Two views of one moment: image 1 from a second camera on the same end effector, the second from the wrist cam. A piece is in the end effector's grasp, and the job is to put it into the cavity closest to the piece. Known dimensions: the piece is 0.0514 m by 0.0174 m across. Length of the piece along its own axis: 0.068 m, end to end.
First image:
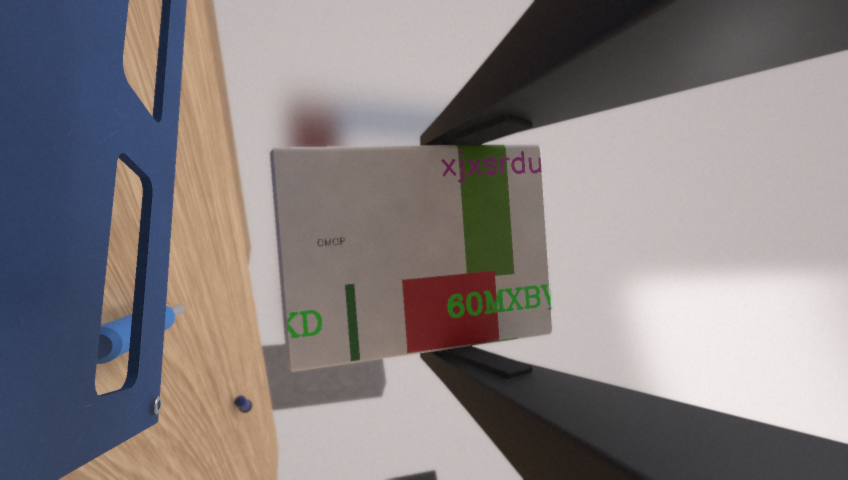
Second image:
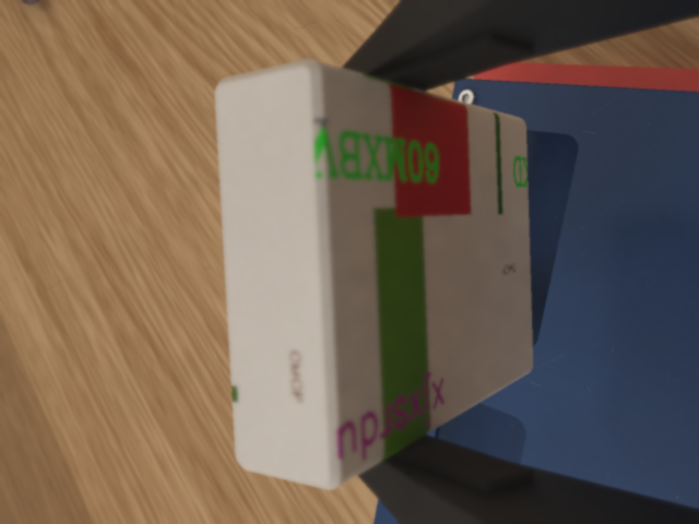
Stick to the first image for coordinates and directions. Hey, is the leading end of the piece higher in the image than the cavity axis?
Yes
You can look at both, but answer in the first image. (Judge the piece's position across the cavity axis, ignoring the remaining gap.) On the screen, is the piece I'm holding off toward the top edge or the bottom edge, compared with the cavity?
top
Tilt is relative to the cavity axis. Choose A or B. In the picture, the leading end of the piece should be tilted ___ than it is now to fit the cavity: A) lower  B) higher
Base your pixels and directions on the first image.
B
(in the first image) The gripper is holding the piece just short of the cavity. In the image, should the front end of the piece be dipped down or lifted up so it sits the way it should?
up
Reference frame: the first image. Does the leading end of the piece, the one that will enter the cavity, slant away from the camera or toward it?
away
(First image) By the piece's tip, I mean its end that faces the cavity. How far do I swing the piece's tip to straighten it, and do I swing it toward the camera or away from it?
4°, toward the camera
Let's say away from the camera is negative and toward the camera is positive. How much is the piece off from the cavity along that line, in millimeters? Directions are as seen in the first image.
+10 mm
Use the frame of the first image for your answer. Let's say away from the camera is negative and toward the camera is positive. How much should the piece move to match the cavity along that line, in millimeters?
-10 mm
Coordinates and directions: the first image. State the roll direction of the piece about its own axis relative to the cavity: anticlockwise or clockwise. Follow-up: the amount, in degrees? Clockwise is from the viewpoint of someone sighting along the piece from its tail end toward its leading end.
Anticlockwise, 13 deg
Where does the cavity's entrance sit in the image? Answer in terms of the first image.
(128, 272)
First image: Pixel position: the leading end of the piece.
(282, 259)
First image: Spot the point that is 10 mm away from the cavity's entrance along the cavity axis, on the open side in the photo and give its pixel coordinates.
(175, 271)
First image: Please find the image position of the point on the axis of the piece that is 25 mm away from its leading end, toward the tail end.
(384, 251)
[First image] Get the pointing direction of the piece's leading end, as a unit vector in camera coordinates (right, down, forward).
[-0.97, 0.08, -0.24]
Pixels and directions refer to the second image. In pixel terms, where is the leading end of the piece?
(490, 247)
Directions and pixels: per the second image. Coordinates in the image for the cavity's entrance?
(518, 238)
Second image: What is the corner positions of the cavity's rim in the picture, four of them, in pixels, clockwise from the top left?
(502, 127), (581, 135), (535, 353), (462, 330)
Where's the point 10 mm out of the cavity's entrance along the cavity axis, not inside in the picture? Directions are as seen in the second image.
(501, 237)
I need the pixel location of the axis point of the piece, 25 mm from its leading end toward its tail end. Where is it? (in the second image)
(433, 255)
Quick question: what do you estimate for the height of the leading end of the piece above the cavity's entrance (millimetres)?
36 mm
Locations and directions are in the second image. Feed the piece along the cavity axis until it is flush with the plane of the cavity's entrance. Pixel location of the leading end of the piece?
(556, 249)
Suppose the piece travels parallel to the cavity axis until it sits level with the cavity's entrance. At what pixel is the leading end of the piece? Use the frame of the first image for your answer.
(107, 262)
